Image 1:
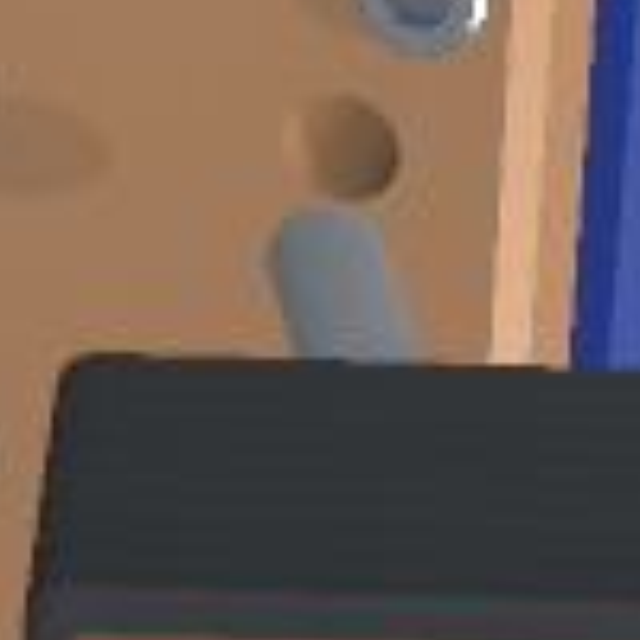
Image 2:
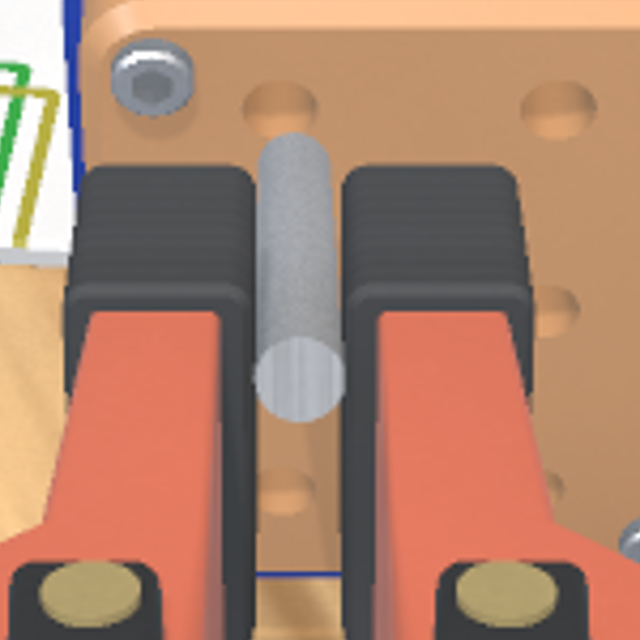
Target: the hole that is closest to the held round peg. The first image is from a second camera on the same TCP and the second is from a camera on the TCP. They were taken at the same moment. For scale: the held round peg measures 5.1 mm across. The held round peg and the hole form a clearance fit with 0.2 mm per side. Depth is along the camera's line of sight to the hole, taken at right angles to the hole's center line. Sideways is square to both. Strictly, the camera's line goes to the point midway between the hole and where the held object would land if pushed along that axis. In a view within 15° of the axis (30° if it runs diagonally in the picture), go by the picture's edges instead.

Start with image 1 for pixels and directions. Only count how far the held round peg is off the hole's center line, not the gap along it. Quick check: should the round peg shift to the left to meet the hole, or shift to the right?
It should shift to the left.
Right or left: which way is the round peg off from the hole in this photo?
It's off to the right.
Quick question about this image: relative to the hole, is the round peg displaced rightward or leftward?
It's displaced rightward.
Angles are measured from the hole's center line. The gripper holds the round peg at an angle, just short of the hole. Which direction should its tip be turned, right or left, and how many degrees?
Right, 23 degrees
